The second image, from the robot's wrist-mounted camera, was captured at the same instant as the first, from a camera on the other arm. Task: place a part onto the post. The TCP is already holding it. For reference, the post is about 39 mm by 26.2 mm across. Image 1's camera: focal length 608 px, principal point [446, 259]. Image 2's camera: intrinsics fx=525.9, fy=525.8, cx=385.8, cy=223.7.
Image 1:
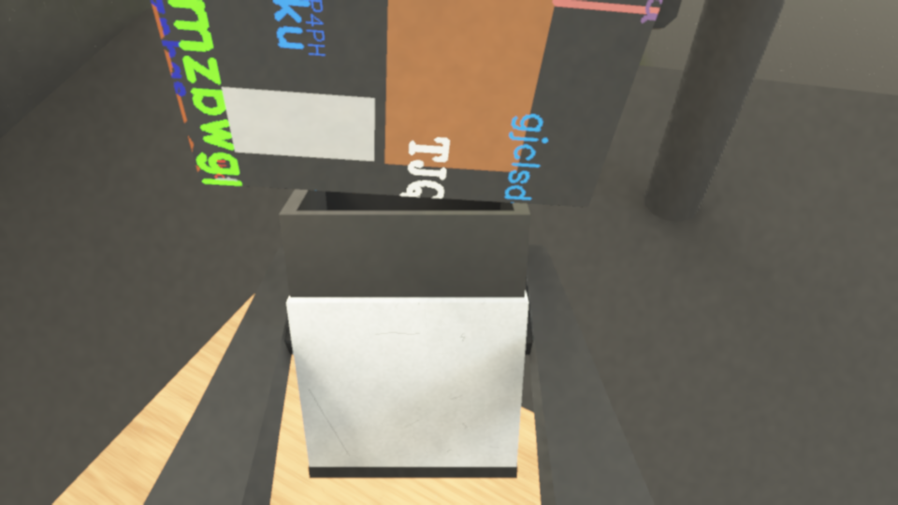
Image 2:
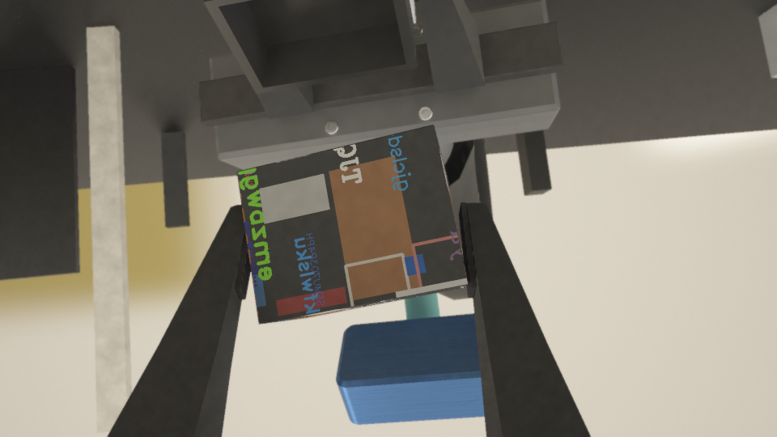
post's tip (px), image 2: [318, 37]
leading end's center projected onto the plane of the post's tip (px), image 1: [407, 242]

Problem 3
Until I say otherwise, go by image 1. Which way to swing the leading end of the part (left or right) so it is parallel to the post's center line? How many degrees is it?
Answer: 4° right

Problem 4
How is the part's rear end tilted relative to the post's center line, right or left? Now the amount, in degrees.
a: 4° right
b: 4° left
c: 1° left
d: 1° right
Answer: a
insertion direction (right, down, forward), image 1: [0.00, 0.89, 0.45]
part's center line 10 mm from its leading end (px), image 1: [407, 45]

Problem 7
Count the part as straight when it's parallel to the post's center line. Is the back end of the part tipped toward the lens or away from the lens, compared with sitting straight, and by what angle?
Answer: Toward the lens, 21°

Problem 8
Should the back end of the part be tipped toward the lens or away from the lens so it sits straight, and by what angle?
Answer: Away from the lens, 21°
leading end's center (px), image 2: [349, 165]
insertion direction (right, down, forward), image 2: [-0.03, -0.87, 0.49]

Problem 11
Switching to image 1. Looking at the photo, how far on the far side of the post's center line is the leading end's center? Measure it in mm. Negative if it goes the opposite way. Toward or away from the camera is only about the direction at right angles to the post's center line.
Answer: -23.2
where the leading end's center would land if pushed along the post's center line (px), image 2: [349, 108]
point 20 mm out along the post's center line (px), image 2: [315, 108]

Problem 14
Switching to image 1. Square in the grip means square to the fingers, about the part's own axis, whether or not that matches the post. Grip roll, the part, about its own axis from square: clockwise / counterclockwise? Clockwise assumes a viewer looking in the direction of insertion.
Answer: counterclockwise
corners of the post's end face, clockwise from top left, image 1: [312, 162], [513, 162], [530, 214], [278, 214]
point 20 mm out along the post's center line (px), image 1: [405, 66]

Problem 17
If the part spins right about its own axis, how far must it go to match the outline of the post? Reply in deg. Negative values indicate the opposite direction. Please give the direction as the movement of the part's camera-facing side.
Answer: -1
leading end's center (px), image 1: [404, 118]
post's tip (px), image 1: [409, 185]
